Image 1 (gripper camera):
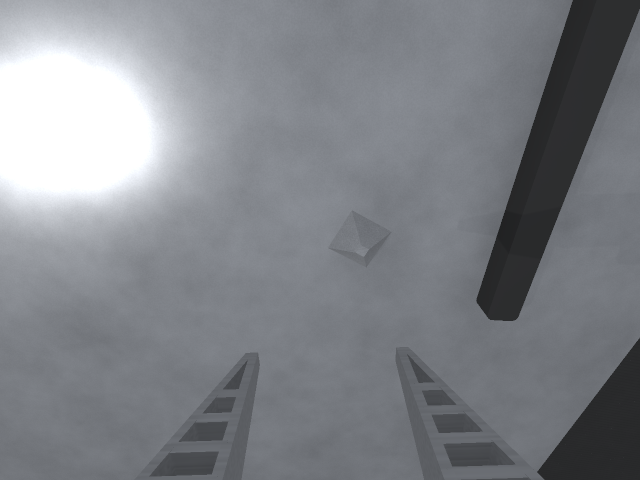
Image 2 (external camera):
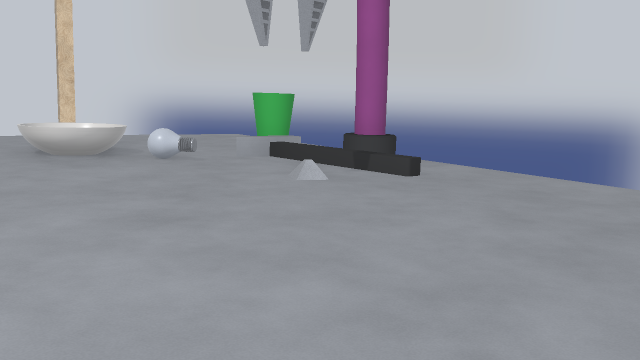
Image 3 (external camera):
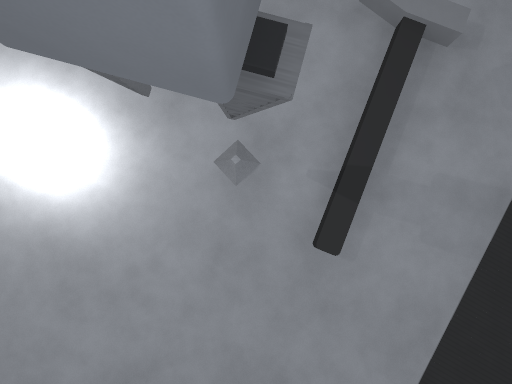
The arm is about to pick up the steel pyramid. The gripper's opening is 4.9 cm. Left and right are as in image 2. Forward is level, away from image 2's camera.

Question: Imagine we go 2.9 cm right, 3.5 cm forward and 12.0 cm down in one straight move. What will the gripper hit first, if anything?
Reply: The steel pyramid
